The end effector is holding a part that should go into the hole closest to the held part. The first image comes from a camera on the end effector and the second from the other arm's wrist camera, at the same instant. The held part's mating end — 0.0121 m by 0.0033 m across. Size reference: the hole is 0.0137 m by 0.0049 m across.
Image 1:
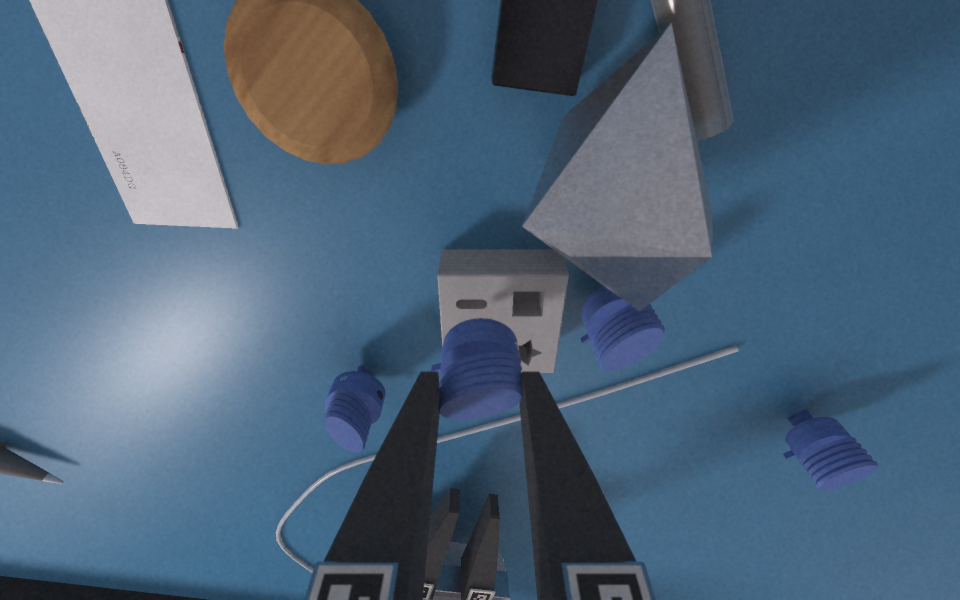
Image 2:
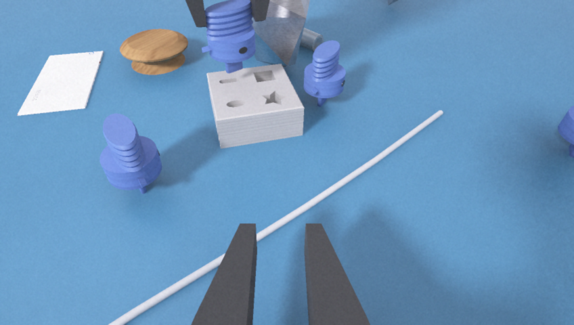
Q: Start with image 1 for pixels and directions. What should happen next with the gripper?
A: Roll the part 20° clockwise, as seen from its rear end. Shift the part 0.0039 m to the left and 0.0036 m toward the viewer. Then push it straight in.
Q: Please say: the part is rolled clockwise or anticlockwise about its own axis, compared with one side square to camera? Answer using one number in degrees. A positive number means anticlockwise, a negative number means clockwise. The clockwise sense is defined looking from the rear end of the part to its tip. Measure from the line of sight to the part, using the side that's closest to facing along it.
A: 20
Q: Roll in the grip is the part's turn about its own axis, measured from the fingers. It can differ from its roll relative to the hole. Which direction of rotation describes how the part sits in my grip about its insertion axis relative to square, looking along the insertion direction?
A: Counterclockwise
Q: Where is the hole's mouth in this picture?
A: [471, 304]
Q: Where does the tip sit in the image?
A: [480, 324]
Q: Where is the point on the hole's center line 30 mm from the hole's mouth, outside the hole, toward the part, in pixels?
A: [470, 350]
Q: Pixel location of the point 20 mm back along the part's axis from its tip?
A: [480, 357]
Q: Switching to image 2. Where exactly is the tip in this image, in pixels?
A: [234, 70]
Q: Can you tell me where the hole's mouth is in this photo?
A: [229, 80]
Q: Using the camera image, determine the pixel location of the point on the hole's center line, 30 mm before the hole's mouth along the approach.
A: [224, 39]
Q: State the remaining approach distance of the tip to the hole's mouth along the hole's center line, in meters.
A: 0.0095 m
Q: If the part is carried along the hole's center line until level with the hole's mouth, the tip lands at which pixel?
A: [235, 82]
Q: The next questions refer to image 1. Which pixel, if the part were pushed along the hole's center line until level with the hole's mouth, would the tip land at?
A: [480, 311]
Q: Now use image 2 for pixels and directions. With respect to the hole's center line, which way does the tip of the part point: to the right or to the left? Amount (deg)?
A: 0°
